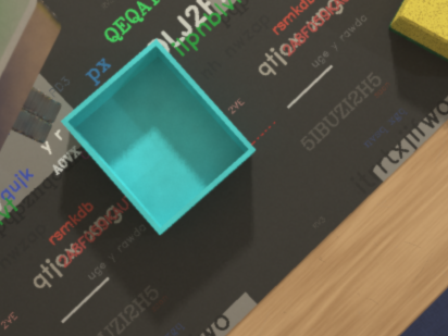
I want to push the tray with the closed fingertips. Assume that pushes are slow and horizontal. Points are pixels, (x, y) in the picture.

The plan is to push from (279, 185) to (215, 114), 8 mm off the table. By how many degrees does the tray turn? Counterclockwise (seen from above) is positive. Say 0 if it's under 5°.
32
